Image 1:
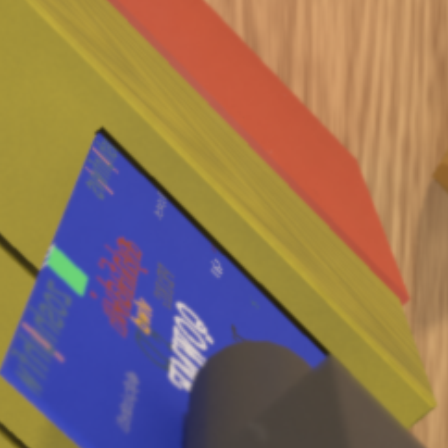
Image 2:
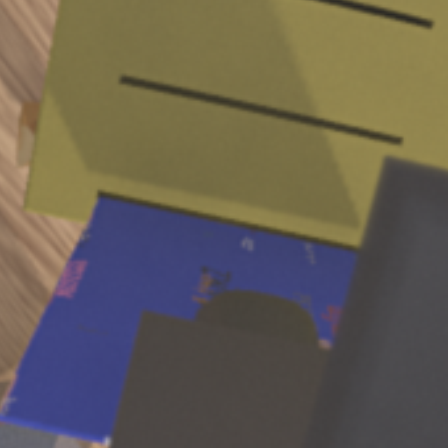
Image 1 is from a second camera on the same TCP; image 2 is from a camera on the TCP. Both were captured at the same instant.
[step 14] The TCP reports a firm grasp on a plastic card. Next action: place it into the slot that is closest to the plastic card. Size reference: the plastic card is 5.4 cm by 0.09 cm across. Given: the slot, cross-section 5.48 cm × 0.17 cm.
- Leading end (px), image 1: [225, 261]
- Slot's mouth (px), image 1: [226, 256]
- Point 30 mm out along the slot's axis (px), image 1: [226, 329]
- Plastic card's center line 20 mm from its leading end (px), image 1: [225, 308]
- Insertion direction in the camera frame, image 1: [0.01, -0.32, 0.95]
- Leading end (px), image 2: [236, 228]
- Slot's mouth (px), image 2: [235, 224]
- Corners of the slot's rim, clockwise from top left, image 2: [100, 190], [369, 248], [367, 257], [99, 199]
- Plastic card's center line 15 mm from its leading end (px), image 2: [235, 255]
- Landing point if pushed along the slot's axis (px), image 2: [236, 224]
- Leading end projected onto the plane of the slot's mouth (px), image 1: [225, 255]
